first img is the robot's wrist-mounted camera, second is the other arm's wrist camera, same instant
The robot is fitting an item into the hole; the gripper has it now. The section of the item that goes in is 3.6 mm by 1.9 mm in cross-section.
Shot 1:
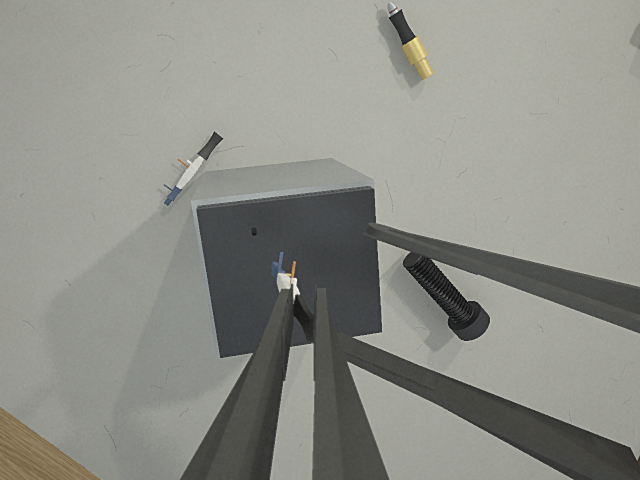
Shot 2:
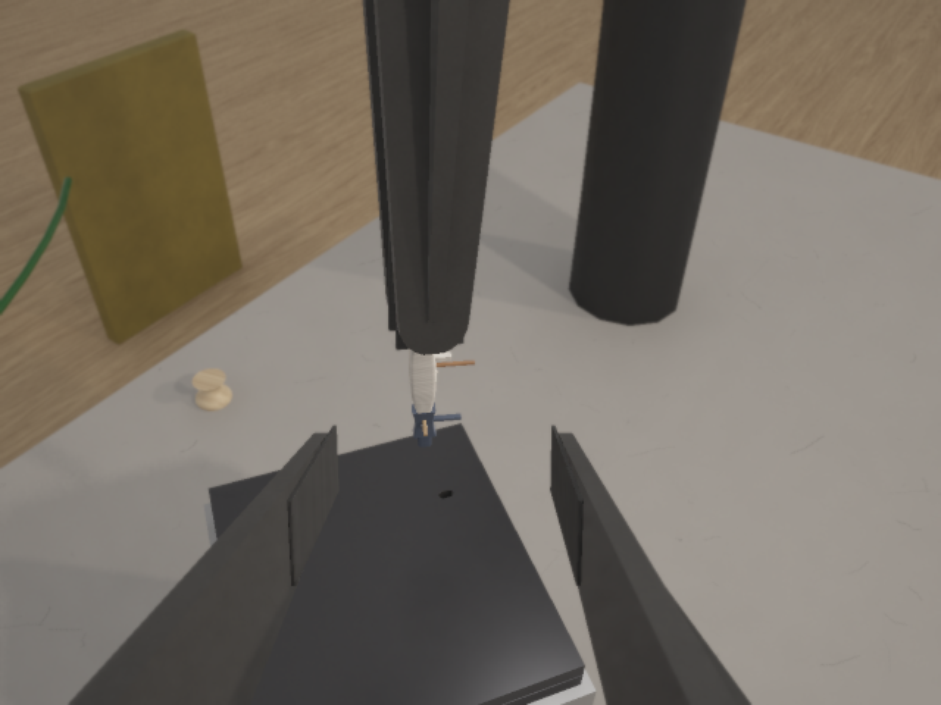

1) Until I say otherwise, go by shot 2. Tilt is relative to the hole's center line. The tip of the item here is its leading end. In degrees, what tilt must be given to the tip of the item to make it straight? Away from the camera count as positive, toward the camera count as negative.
-7°
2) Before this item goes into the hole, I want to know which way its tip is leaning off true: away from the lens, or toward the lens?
Away from the lens
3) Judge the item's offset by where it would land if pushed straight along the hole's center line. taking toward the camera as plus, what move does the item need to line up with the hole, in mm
-8.5 mm
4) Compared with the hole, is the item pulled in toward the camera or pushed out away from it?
Pulled in
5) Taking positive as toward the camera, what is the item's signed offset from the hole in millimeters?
+8.5 mm
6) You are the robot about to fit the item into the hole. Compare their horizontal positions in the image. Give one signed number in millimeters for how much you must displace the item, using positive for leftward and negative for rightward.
-5.7 mm
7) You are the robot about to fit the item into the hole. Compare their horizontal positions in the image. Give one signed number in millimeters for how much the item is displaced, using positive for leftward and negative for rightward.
+5.7 mm
